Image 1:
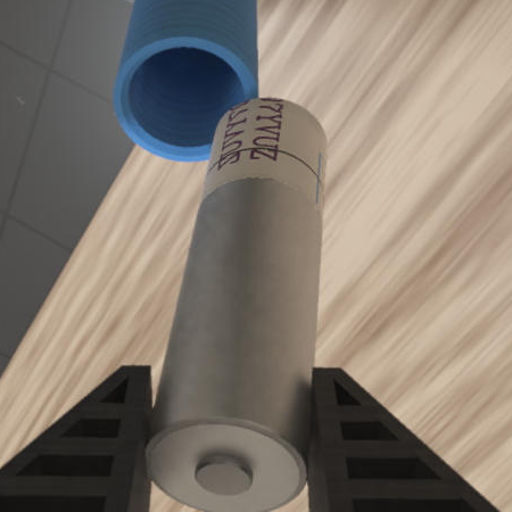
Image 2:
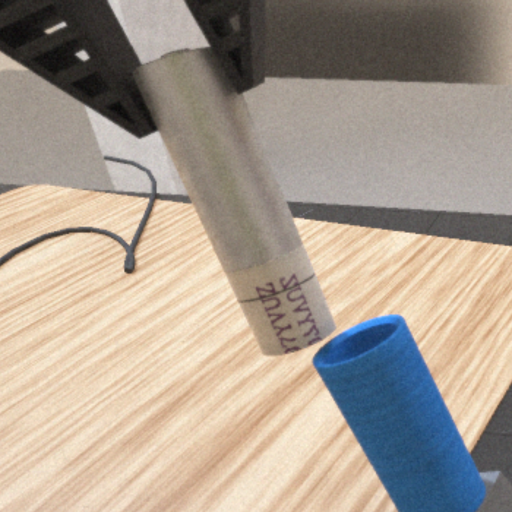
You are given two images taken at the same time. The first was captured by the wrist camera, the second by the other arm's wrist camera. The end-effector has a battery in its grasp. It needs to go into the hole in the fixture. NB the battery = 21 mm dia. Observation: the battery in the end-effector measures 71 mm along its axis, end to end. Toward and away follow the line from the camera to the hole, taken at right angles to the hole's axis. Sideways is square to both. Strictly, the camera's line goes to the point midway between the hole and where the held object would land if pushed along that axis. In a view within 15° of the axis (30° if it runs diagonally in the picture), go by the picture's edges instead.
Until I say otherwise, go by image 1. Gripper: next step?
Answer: Tilt the battery's rear end 6 degrees right and 3 degrees towards the camera, pivoting on its tip. Move the battery 15.9 mm left and 5.8 mm towards the camera. Then slide it straight in.
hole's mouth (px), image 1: [186, 102]
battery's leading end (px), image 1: [270, 143]
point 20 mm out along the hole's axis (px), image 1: [179, 164]
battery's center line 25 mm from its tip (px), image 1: [258, 233]
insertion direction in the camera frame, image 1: [-0.01, -0.58, 0.82]
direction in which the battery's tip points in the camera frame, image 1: [0.09, -0.61, 0.78]
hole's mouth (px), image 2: [358, 339]
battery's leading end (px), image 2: [300, 340]
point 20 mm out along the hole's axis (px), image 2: [321, 271]
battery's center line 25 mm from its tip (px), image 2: [261, 251]
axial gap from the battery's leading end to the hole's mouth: 4.2 mm
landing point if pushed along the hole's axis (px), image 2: [307, 353]
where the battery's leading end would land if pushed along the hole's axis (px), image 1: [270, 131]
